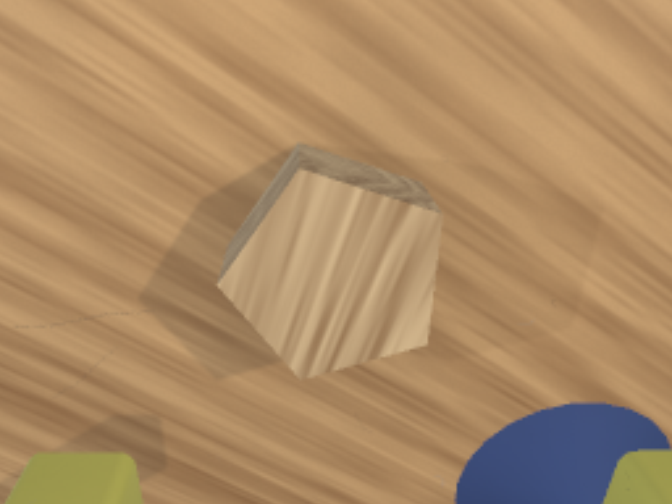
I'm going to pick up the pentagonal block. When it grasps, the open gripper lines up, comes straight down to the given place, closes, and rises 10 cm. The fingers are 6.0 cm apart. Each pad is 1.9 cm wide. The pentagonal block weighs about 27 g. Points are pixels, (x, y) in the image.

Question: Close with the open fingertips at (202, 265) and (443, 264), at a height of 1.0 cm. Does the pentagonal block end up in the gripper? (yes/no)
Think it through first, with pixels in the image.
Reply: Way in: clear.
The fingers overlap it by 1.5 cm from their tips.
Width at the pads: 4.9 cm
Once gripped, the pads press on it head-on.
Weight: about 27 g
Center of mass: (334, 263), 0.2 cm horizontally from the middle of where it's gripped
The pads can hold that.
Answer: yes
